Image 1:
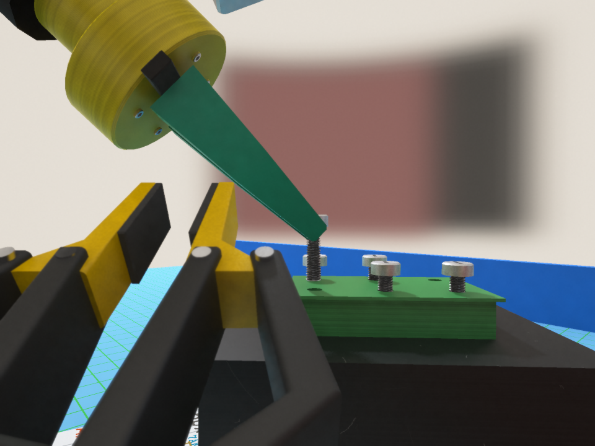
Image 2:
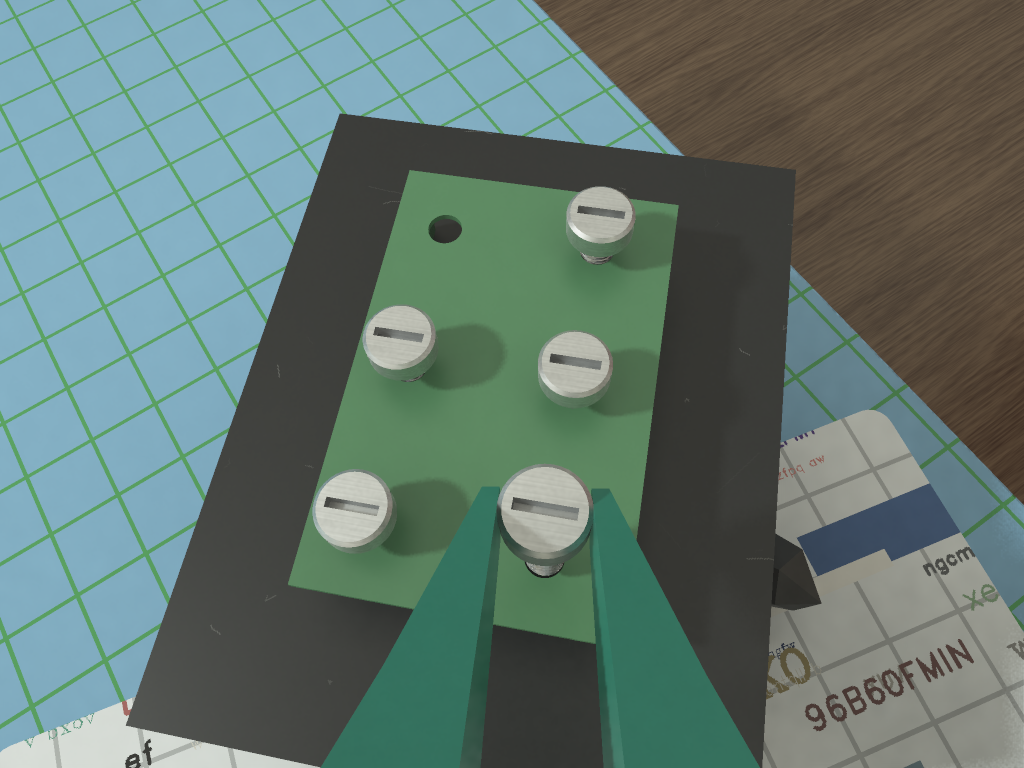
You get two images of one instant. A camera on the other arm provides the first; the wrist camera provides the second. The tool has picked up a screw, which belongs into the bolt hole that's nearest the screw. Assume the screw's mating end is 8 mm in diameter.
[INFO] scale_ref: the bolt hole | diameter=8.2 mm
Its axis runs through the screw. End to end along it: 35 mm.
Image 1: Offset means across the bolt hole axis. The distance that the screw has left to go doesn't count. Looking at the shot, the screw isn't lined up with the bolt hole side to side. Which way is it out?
Left
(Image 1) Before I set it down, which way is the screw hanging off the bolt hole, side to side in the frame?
Left
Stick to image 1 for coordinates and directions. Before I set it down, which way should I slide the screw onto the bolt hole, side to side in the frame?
Right
